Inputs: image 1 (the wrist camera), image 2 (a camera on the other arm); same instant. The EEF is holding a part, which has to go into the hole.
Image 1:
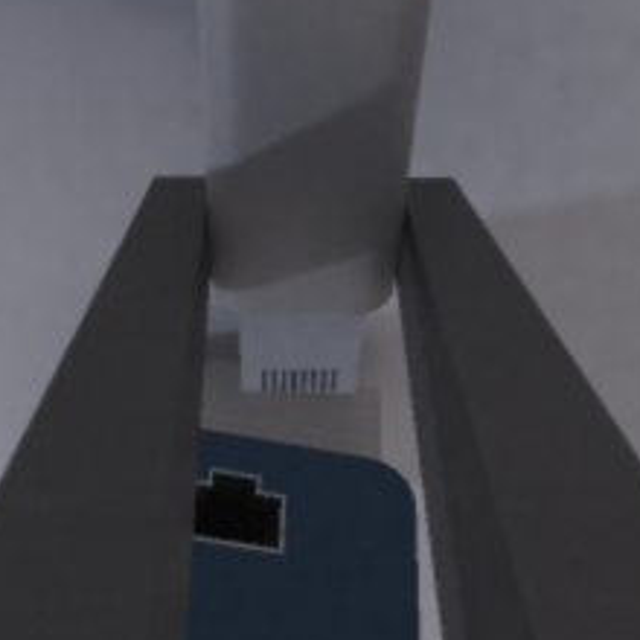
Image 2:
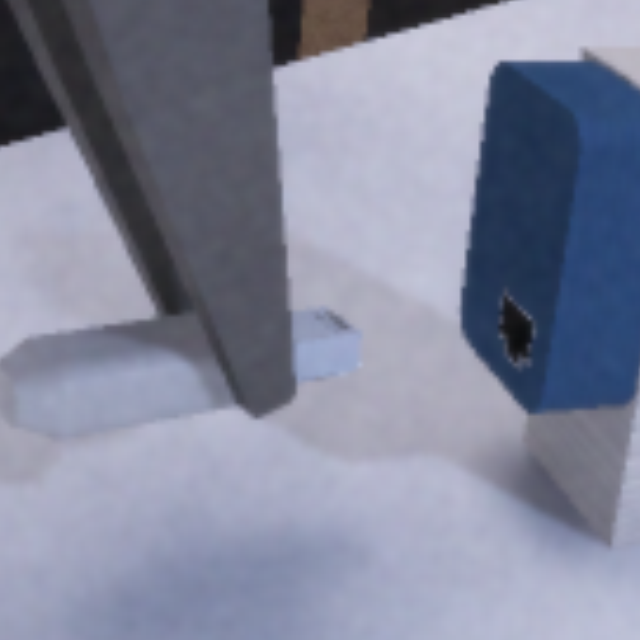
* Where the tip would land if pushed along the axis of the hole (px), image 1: [237, 515]
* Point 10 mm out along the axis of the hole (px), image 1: [248, 473]
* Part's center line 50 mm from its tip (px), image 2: [47, 387]
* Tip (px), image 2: [342, 337]
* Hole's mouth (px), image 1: [231, 515]
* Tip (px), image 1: [297, 367]

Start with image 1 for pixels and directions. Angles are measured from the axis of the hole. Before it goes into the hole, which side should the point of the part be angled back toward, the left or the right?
It should be angled back toward the left.

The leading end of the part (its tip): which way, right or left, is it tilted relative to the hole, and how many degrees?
Right, 11.9°

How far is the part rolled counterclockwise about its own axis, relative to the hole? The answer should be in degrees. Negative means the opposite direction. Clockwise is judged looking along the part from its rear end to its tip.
2.9
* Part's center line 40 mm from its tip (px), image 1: [311, 55]
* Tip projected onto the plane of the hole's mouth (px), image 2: [514, 326]
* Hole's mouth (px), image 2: [516, 327]
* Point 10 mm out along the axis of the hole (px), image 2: [462, 331]
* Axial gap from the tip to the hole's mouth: 0.0309 m

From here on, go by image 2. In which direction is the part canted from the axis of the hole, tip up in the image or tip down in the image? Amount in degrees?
Up, 5.3°

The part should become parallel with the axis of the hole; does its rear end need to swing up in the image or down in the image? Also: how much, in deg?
Up, 5.3°
